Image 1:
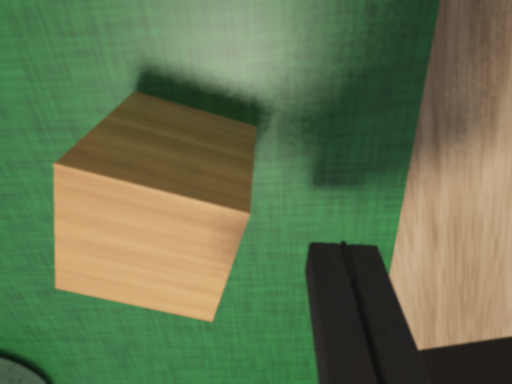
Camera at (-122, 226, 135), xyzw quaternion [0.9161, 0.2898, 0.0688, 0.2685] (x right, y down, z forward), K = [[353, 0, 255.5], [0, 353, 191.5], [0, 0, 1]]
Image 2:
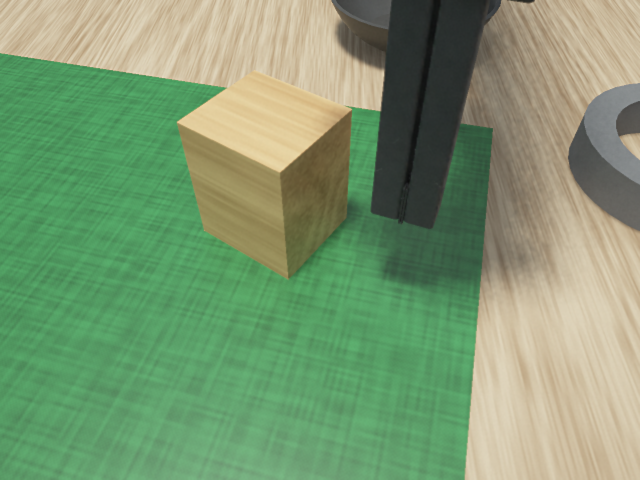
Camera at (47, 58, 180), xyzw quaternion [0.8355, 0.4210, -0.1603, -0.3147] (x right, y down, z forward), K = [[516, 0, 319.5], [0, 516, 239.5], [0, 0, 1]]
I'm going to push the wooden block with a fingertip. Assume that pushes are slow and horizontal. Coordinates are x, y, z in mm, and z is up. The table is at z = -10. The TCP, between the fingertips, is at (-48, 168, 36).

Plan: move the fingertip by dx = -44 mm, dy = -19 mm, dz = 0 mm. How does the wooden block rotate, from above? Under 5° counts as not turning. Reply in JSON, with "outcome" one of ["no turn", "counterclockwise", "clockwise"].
{"outcome": "no turn"}

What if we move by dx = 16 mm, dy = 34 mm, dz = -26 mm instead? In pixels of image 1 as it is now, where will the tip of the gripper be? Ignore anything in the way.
(415, 178)

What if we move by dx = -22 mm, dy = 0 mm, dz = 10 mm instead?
(293, 247)

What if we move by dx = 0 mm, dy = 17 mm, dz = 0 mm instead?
(372, 227)

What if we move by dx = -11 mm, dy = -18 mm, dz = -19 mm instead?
(283, 239)

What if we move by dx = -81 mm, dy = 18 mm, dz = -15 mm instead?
(177, 78)

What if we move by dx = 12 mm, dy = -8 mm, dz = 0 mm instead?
(350, 282)
